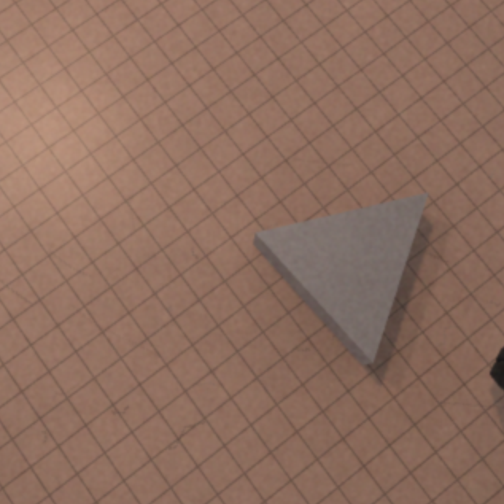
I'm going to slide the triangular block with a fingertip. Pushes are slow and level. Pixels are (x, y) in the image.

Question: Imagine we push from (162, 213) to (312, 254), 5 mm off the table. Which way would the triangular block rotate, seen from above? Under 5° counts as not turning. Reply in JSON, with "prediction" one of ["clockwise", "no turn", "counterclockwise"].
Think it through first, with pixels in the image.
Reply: In the image, it goes mostly right.
The center of mass is at (347, 265).
The push's line passes through the center of mass.
Pushing right, through the center of mass, slides it with almost no turn.
Answer: {"prediction": "no turn"}
